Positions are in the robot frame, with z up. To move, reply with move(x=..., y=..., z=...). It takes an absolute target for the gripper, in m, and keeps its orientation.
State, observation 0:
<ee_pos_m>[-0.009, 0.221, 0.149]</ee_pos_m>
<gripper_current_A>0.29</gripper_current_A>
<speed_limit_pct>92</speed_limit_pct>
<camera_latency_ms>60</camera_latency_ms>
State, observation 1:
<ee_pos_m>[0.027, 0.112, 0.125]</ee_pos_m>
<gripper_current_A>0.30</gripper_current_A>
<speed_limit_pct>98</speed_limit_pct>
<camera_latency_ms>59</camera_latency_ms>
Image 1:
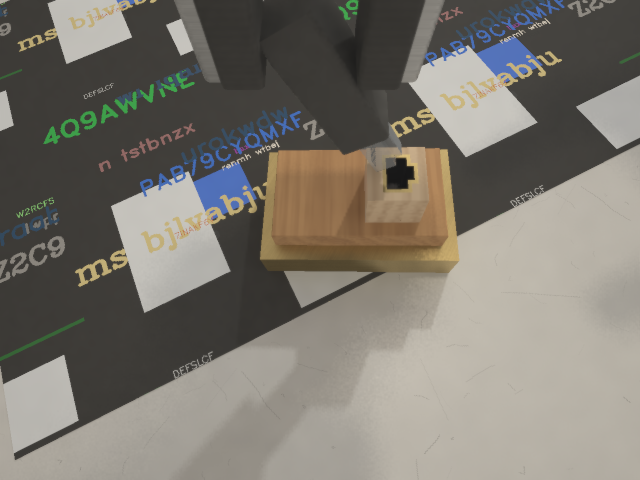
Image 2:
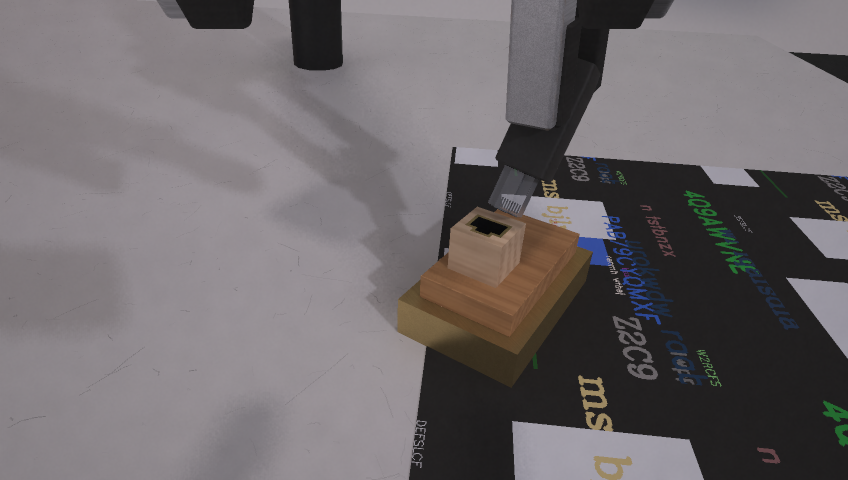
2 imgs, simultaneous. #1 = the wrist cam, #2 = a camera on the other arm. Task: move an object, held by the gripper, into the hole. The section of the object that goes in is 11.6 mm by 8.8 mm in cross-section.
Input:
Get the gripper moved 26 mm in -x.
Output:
move(x=0.001, y=0.112, z=0.125)

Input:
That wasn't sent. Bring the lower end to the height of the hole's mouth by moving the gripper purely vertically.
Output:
move(x=0.027, y=0.112, z=0.119)

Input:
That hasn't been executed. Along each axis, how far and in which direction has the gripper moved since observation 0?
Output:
[0.036, -0.109, -0.024]
